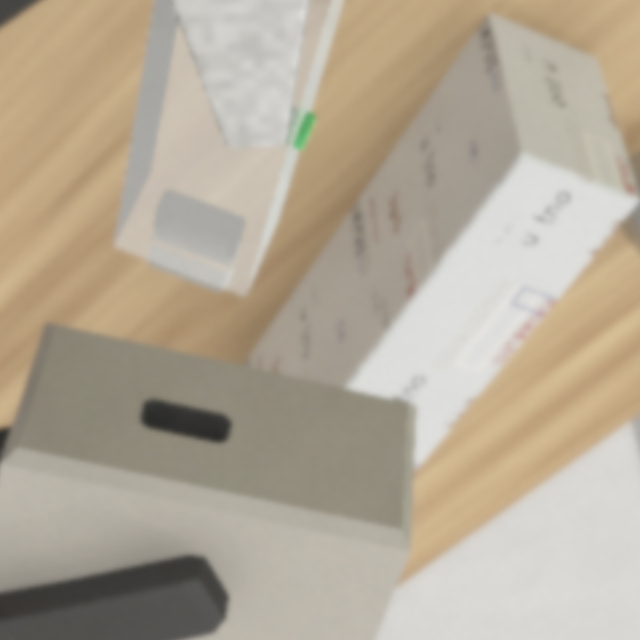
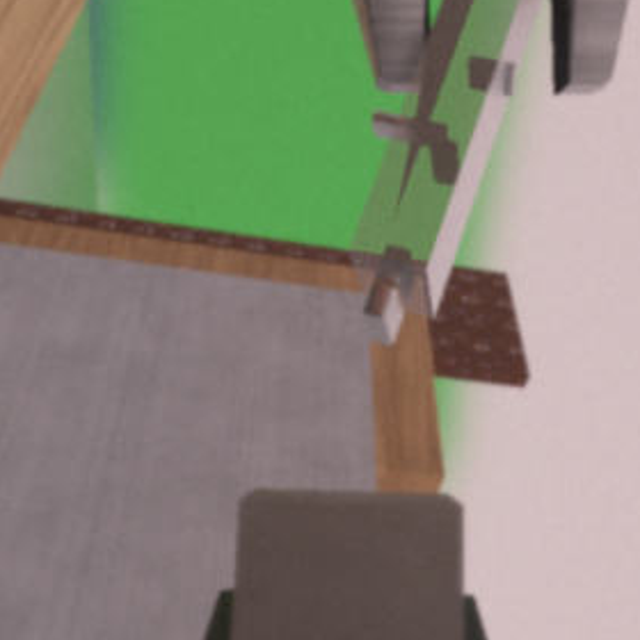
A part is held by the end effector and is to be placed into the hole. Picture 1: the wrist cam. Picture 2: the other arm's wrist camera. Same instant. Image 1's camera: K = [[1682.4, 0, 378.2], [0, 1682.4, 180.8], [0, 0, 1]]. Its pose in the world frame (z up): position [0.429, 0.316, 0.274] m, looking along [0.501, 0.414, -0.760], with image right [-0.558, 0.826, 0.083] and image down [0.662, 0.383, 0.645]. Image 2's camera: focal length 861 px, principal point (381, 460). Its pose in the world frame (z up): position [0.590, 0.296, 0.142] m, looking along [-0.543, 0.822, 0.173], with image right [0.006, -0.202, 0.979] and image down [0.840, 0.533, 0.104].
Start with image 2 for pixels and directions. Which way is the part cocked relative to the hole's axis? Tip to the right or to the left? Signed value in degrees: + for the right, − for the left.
-17

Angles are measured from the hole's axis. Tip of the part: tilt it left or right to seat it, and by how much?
Right by 17°

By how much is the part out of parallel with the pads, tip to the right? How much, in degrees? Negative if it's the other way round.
-23

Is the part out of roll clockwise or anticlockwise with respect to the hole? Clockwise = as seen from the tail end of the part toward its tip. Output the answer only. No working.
clockwise

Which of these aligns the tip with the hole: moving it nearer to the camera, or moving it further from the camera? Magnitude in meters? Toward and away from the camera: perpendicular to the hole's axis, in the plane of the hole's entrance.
0.003 m further

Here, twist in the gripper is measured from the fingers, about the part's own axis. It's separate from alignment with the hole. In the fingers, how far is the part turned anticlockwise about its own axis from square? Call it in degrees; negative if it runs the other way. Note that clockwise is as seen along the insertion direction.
-14

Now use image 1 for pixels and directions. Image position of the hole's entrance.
(186, 420)

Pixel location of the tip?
(189, 267)

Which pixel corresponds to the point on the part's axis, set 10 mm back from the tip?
(203, 208)

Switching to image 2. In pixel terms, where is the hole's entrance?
(357, 517)

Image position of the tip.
(377, 330)

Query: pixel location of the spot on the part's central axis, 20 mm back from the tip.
(429, 183)

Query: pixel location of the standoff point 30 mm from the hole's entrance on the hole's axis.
(362, 274)

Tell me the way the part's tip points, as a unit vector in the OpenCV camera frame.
[-0.31, 0.92, -0.22]

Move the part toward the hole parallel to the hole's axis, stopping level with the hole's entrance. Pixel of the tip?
(374, 512)

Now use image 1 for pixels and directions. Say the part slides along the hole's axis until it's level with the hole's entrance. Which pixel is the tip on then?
(150, 426)
